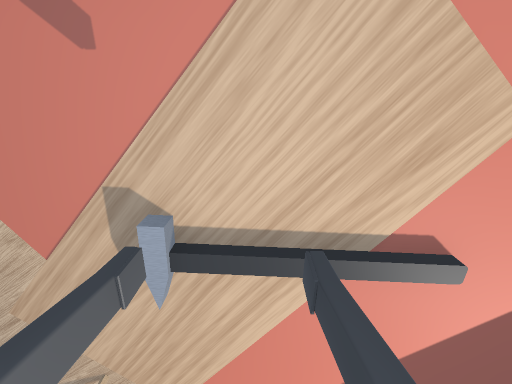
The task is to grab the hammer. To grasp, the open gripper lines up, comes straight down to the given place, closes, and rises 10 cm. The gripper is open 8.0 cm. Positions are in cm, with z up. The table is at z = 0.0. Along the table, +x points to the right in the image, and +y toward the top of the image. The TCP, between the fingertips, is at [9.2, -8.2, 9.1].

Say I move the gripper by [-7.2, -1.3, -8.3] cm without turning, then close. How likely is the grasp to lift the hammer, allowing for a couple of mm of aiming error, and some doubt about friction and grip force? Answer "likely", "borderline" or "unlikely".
likely

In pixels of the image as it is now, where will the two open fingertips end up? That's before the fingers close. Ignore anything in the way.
[105, 214] and [200, 216]
